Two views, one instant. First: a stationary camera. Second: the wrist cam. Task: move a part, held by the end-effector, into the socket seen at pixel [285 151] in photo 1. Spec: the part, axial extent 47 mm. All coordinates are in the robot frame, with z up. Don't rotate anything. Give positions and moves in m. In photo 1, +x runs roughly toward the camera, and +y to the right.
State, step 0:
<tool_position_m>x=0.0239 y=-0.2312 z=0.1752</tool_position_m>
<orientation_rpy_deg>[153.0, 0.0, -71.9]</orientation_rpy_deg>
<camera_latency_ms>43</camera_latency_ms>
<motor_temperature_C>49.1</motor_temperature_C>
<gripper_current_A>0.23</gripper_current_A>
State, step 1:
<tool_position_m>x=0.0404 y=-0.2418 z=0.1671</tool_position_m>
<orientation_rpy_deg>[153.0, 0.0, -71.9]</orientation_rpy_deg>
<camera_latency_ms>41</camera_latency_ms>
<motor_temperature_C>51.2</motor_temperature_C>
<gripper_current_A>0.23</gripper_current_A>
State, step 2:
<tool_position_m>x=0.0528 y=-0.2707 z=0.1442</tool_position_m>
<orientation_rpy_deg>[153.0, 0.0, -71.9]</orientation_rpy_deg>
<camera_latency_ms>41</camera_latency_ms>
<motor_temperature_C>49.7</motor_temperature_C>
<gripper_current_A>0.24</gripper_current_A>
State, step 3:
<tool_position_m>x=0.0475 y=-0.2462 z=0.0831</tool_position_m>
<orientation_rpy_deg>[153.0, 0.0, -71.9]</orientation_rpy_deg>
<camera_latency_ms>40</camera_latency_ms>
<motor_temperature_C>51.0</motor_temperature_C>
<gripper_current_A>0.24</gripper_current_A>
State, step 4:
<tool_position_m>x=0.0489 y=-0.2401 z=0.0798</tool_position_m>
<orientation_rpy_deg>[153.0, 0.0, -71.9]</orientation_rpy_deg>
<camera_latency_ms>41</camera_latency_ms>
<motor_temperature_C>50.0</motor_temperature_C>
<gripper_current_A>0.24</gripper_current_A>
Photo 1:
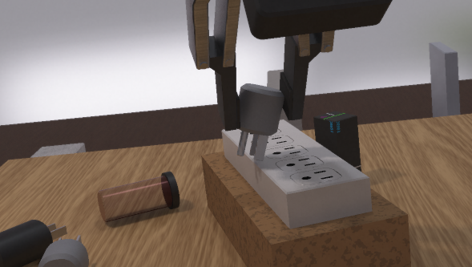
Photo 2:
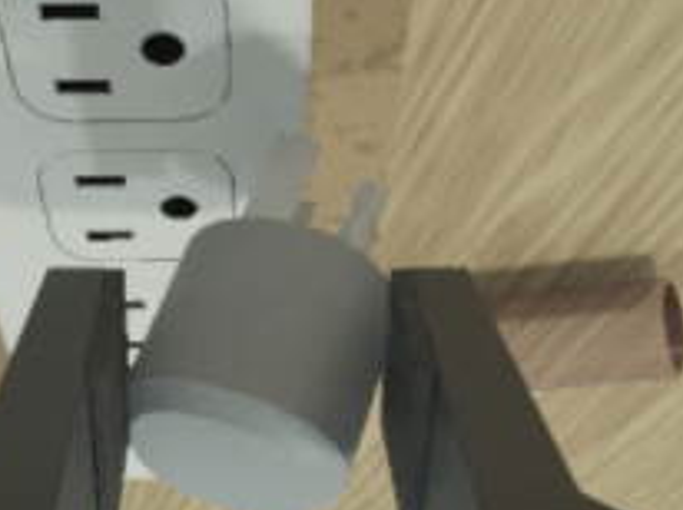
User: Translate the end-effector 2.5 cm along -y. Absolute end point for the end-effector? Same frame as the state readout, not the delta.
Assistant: x=0.0489 y=-0.2651 z=0.0798
